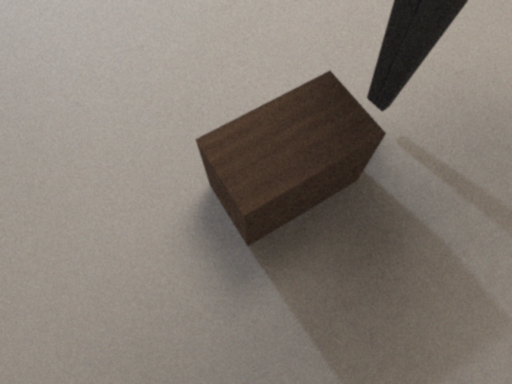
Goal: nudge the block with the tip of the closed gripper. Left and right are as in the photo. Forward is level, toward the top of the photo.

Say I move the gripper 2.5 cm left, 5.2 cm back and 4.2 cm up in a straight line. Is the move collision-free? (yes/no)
no
